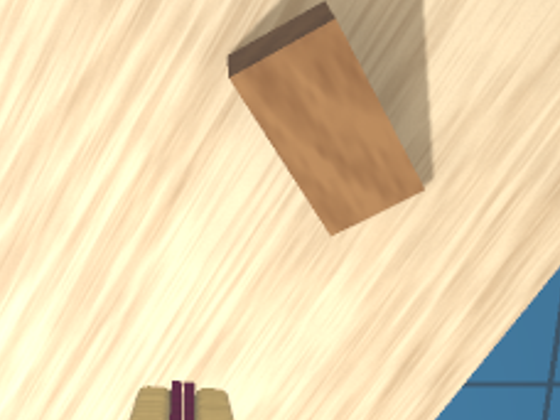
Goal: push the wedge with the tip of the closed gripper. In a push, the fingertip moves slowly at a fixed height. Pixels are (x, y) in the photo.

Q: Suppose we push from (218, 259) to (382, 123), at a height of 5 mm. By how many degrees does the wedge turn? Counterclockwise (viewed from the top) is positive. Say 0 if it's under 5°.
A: 54

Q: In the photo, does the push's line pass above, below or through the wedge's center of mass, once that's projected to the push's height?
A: Below it
